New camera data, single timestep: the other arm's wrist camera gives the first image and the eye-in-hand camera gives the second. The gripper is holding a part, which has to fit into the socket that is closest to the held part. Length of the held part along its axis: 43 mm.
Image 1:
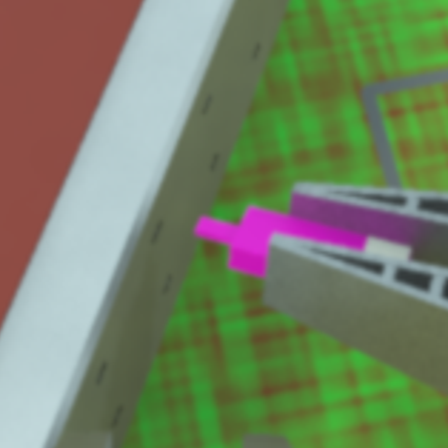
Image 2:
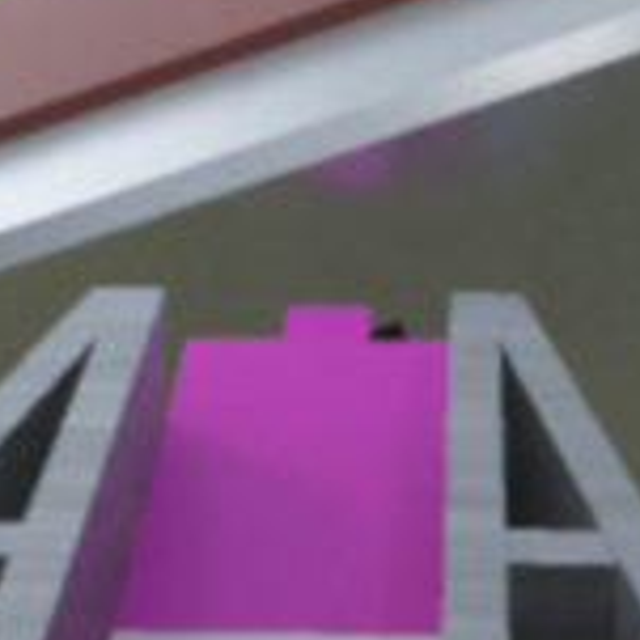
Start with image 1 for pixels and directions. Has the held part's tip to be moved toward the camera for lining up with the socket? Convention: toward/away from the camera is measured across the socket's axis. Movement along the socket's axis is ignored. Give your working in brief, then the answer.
Image 1: leading end at [198, 225], socket at [156, 232]
Image 2: leading end at [329, 317], socket at [365, 348]
Let g be the gap along the axis, d the offset away from image 1's camera, and s the offset downward in image 1
s ≈ -3.5 mm
In image 1 it looks 7.7 mm out along the axis: 0.97 g + 0.23 d = 7.7
In image 2 it looks -2.1 mm across the axis (right is positive): 0.78 d - 0.63 s = -2.1
Solving: g = 9.2 mm, d = -5.5 mm
So: no
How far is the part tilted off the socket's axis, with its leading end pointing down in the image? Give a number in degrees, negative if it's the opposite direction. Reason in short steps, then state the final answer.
Leading end at [198, 225]
10 mm back along its center line: [244, 238]
If it were straight, that would be at [244, 238]
The difference has a component of 0.3 px up in the image
At about 4.94 px/mm, that's 0.3 / 4.94 = 0.1 mm
Its back end leans asin(0.1 / 10) = 1° that way, so its leading end points down in the image
So: 1
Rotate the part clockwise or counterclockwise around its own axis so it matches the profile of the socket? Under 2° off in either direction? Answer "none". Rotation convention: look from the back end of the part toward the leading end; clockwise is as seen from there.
counterclockwise
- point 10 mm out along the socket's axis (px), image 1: [202, 244]
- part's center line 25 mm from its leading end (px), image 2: [295, 575]
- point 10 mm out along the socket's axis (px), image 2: [356, 434]
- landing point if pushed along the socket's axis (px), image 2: [340, 245]
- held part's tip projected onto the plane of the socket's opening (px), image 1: [155, 214]
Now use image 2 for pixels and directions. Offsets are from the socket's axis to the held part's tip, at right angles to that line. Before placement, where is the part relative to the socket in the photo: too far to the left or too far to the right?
It's too far to the left.
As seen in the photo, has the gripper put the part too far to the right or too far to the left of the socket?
It has put it too far to the left.
